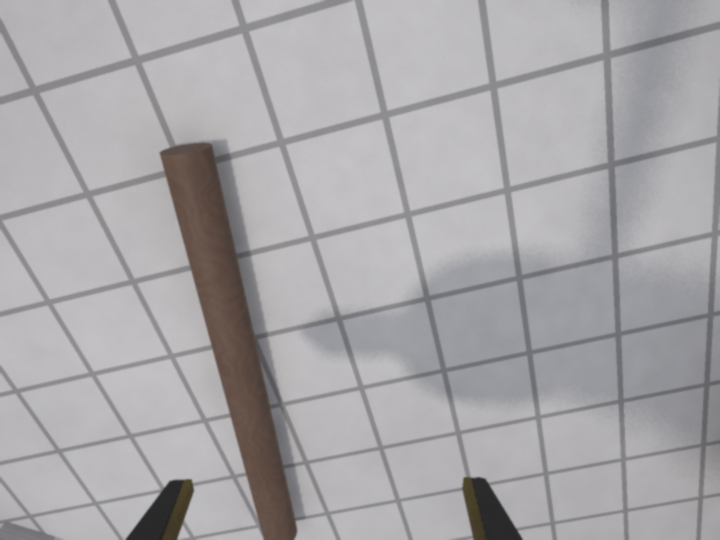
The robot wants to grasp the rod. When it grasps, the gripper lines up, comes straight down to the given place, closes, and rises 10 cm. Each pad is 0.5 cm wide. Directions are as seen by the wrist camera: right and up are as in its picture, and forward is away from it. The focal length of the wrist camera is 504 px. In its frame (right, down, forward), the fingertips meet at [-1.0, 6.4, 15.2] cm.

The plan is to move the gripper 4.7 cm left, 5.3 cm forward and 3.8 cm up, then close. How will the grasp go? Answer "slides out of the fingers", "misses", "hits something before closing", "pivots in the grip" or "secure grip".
misses
